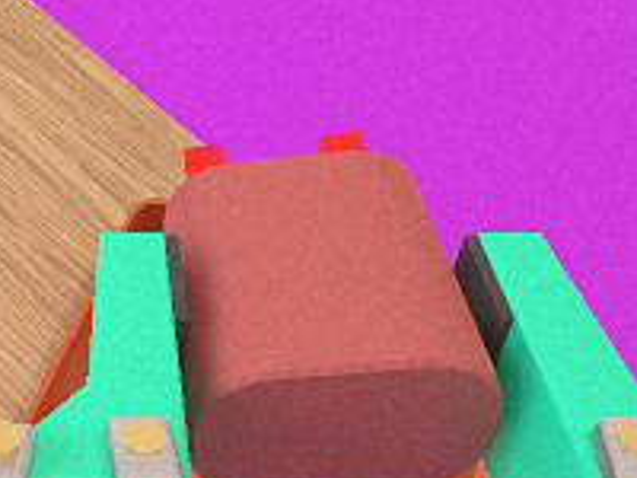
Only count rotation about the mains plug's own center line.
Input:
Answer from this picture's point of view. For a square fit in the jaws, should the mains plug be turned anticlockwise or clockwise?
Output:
Clockwise

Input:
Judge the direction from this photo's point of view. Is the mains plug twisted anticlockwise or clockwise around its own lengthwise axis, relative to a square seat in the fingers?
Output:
Anticlockwise
